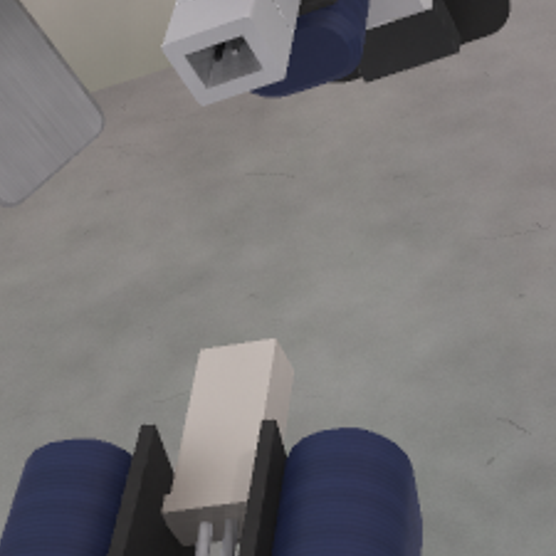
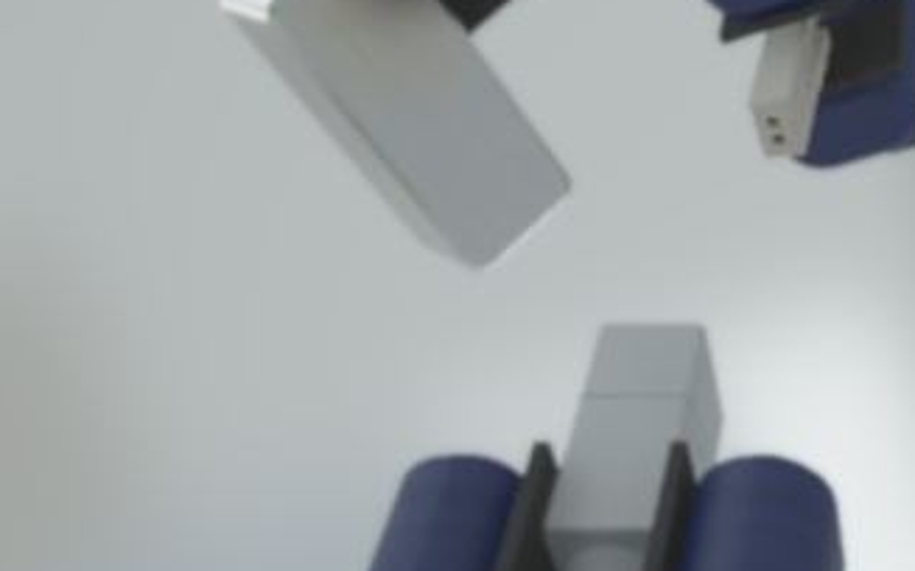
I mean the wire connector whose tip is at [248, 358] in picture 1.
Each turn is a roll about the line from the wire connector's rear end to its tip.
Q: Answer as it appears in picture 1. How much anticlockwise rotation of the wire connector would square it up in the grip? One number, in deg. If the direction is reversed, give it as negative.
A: -10
